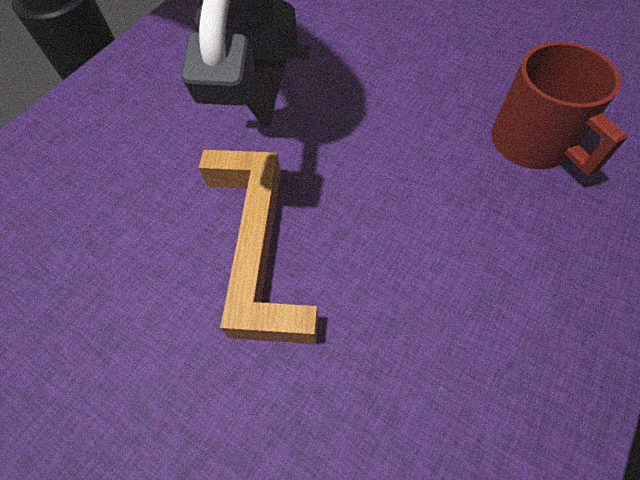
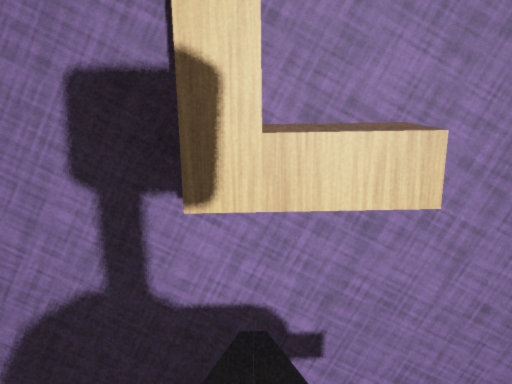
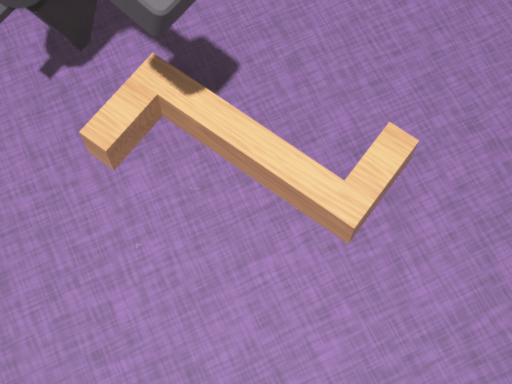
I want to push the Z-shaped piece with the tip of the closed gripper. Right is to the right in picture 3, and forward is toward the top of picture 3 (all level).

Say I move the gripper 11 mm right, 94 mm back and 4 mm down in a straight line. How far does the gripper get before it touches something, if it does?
About 57 mm
